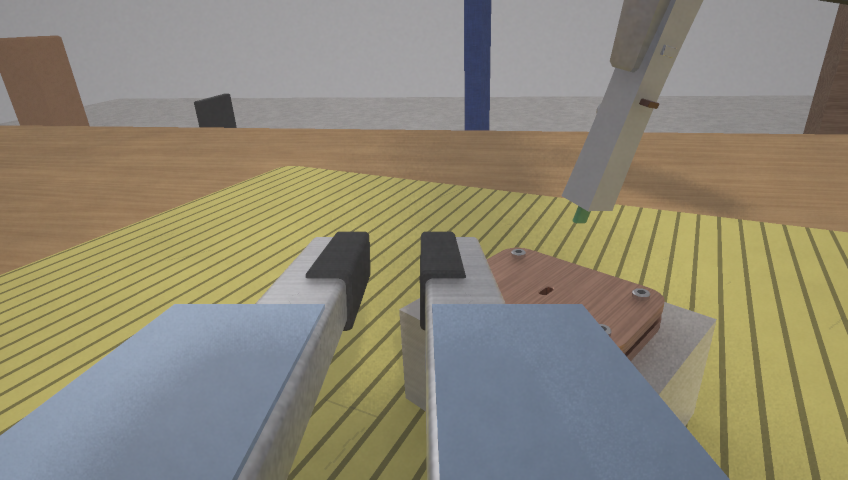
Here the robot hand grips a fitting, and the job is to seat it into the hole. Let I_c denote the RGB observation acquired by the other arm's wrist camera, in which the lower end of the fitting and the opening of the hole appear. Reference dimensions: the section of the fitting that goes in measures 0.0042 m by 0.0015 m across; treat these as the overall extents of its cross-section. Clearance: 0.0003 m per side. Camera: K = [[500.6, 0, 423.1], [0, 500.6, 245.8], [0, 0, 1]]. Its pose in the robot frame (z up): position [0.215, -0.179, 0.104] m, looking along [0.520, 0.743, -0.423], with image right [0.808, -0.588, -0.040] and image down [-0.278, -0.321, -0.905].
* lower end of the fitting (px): [579, 221]
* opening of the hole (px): [546, 290]
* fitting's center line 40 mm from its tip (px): [655, 37]
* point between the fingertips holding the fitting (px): [633, 72]
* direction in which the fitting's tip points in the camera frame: [-0.24, 0.87, 0.42]
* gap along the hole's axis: 20.7 mm
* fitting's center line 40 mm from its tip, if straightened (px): [598, 30]
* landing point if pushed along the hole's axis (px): [571, 300]
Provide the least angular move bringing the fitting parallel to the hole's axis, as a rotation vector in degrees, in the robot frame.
[-10, -13, 0]
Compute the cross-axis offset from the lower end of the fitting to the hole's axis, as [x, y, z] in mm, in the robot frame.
[-1.1, 7.1, 0.0]
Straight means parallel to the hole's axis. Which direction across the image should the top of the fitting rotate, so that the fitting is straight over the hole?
Left
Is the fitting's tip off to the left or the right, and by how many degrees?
The left, 16°
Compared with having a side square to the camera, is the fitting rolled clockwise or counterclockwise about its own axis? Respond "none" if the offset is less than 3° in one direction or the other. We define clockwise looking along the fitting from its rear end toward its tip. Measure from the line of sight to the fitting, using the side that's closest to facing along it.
clockwise
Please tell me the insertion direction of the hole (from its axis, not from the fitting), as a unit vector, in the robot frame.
[0.00, 0.00, -1.00]
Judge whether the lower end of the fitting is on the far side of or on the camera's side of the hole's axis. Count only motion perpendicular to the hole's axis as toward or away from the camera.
camera's side
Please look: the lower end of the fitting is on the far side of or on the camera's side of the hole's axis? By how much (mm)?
camera's side, 3.5 mm
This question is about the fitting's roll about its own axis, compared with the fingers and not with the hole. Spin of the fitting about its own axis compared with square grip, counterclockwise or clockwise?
clockwise
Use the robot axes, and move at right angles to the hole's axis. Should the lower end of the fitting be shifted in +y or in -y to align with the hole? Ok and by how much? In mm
+y, 7.1 mm
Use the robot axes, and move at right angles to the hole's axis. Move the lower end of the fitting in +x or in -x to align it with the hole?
-x
